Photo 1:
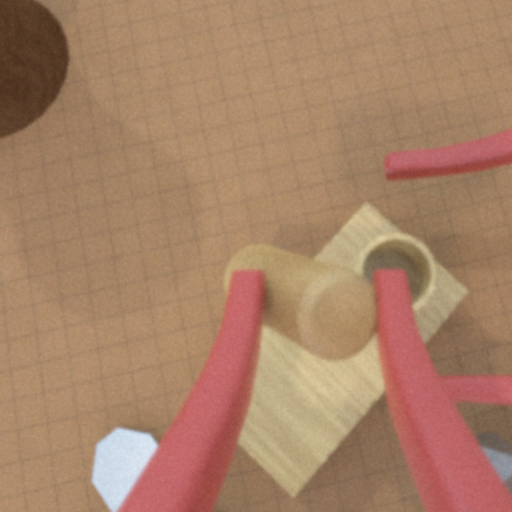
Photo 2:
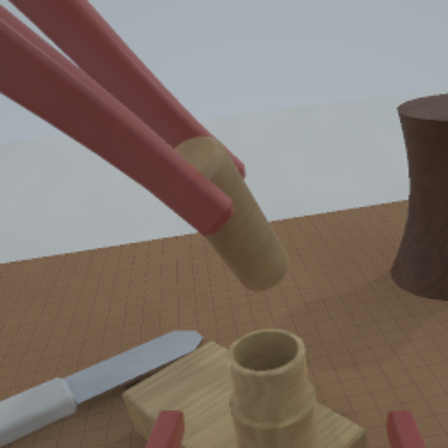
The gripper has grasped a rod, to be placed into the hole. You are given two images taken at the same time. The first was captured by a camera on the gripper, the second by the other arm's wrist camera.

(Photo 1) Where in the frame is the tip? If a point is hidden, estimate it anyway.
[255, 278]

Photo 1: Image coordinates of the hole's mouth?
[396, 273]

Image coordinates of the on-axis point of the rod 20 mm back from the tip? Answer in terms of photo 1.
[286, 291]

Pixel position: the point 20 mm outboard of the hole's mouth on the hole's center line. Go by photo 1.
[406, 261]

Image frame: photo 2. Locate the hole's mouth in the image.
[265, 350]

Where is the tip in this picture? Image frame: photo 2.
[265, 271]

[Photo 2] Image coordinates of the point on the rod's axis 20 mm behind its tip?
[239, 232]

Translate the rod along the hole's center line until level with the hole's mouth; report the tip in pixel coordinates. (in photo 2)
[267, 285]

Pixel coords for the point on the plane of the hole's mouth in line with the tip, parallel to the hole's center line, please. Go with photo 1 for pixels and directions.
[257, 280]

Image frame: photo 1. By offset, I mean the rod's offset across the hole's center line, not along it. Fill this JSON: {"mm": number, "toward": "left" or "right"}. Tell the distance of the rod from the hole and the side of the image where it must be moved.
{"mm": 36, "toward": "right"}

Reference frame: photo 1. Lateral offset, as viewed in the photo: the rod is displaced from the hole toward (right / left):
Left

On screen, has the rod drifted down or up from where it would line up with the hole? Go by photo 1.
Down

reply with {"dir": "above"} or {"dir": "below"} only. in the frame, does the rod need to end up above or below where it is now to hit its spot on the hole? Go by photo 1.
{"dir": "above"}

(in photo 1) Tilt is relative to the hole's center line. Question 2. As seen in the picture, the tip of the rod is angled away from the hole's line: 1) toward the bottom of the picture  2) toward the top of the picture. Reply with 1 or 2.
2

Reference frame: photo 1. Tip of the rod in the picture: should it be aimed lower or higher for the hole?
lower

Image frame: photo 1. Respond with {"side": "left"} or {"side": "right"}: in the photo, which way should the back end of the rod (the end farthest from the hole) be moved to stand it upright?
{"side": "left"}

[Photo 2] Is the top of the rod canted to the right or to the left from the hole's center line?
Left

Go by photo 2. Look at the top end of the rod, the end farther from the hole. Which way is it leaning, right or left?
Left

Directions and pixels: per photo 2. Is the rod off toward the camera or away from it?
away

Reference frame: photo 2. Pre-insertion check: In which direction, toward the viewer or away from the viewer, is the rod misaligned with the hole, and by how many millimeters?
Away from the viewer, 36 mm
